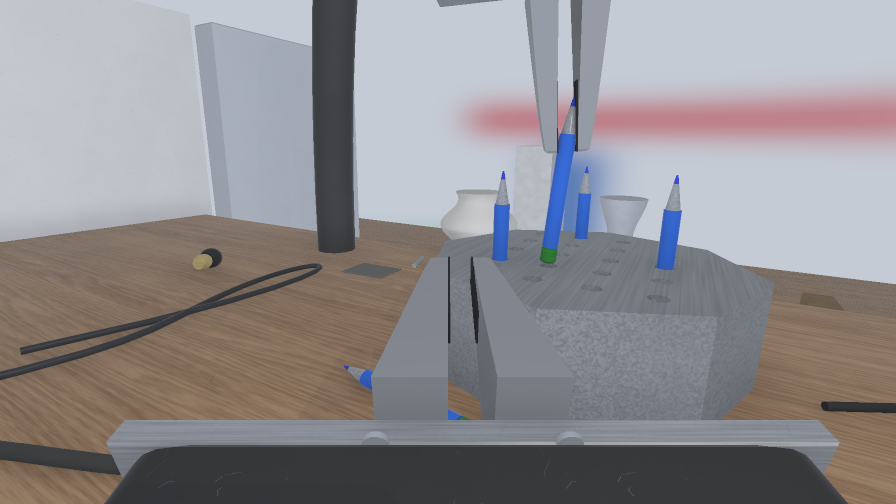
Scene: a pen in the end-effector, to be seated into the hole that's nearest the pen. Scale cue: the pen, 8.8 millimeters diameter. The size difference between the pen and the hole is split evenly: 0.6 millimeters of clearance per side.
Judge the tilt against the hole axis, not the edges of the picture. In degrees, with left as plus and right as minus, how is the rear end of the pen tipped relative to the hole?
-5°

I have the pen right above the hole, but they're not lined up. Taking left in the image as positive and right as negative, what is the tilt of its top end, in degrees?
-5°

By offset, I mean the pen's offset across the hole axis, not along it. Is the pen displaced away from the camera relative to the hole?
Yes

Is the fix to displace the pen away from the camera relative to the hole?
No
